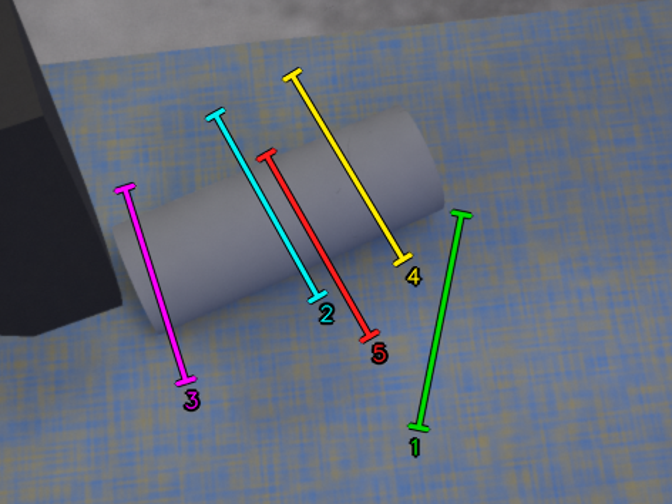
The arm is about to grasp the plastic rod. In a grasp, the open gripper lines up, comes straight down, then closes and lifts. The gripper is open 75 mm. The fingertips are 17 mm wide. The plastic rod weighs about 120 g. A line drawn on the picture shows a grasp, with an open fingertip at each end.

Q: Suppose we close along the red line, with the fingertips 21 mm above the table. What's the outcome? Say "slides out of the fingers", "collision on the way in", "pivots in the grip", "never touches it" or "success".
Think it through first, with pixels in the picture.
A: Open fingertips: (266, 155) and (369, 336)
Way in: clear.
The fingers overlap it by 19 mm from their tips.
Width at the pads: 40 mm
Once gripped, the pads press on it about 5° from head-on.
Weight: about 120 g
Center of mass: (280, 217), 7 mm horizontally from the middle of where it's gripped
The pads can hold that.
Answer: success
